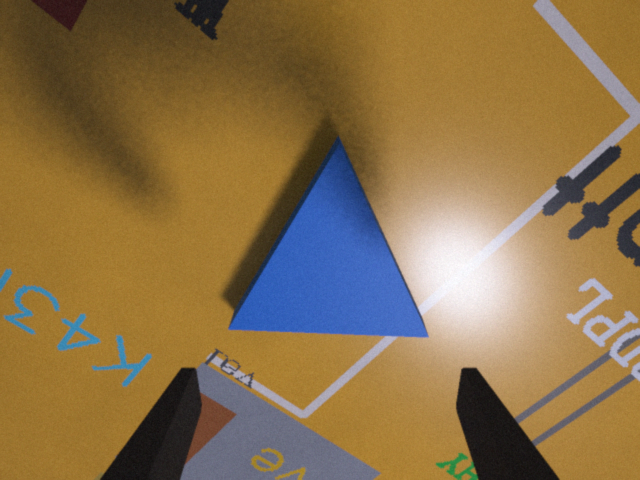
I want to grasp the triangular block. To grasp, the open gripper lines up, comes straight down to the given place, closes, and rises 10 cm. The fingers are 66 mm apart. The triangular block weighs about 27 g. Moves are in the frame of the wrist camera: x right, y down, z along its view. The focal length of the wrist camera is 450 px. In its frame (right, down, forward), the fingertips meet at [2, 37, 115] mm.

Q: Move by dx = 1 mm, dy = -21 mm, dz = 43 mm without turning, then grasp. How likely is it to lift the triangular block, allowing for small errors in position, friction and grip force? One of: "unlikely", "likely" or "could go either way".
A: could go either way

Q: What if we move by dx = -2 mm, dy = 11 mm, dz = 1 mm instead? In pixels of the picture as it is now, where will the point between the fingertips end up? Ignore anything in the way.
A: [321, 427]

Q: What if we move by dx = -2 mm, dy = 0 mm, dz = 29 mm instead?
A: [319, 356]

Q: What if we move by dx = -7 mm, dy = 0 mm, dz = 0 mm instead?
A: [299, 386]

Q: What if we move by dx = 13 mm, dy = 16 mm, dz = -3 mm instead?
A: [379, 454]

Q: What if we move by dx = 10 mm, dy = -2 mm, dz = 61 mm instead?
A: [351, 331]

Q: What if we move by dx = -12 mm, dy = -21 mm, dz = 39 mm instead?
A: [290, 288]

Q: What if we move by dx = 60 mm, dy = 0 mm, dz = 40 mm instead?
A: [502, 349]

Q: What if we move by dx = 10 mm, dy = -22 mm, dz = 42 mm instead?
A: [354, 285]
